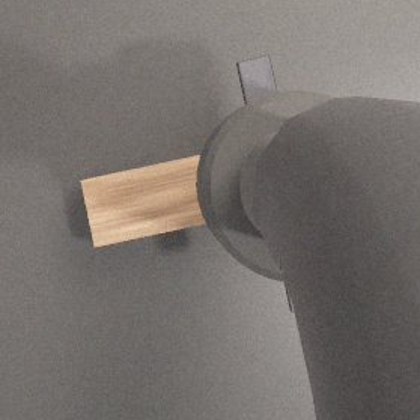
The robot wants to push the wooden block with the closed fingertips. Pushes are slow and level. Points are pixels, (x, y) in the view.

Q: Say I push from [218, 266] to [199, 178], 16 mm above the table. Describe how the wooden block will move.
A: It slides, and turns counterclockwise by about 35° (seen from above).
